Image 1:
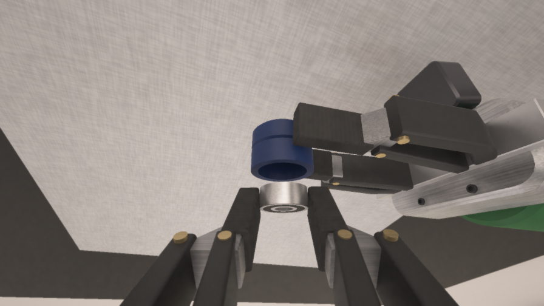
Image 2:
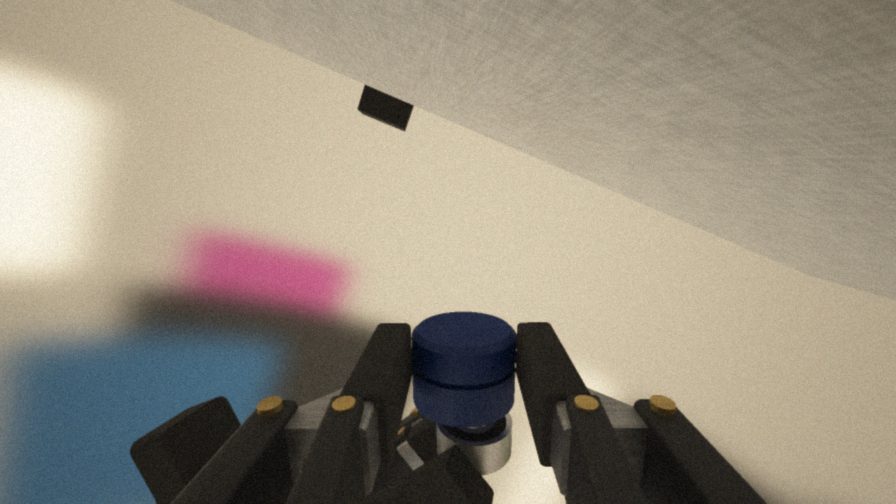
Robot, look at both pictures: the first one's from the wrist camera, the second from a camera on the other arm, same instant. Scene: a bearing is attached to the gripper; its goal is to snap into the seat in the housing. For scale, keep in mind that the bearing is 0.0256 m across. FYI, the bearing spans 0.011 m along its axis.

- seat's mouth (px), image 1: [282, 172]
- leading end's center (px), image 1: [283, 189]
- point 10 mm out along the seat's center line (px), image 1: [282, 190]
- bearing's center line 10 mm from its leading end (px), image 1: [283, 207]
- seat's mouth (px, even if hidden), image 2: [463, 394]
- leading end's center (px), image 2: [474, 419]
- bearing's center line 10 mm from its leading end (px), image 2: [474, 445]
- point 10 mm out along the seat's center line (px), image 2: [463, 420]
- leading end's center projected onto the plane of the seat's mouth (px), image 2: [474, 396]
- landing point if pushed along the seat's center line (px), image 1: [283, 174]
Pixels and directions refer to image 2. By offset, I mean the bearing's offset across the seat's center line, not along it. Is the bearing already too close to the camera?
Yes
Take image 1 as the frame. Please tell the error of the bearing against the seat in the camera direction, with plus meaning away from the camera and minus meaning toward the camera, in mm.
+4 mm
